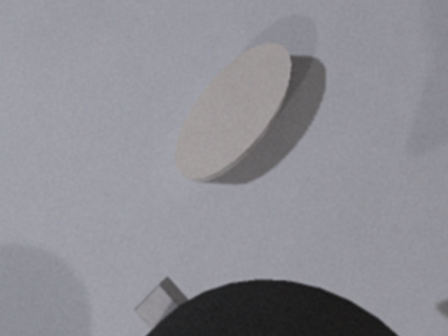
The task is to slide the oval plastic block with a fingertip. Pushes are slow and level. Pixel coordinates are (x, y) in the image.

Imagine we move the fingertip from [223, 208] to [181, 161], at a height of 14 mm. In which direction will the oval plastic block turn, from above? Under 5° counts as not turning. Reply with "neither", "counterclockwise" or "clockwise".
clockwise
